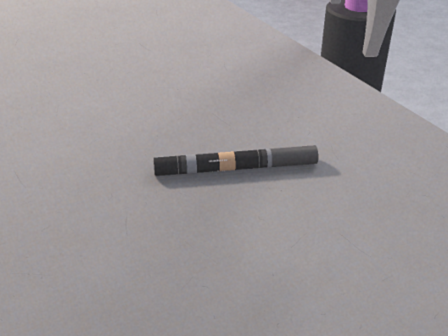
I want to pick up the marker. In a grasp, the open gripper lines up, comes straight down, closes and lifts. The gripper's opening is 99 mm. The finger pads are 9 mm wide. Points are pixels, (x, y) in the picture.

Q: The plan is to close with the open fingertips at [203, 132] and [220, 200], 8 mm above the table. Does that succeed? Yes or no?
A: Yes
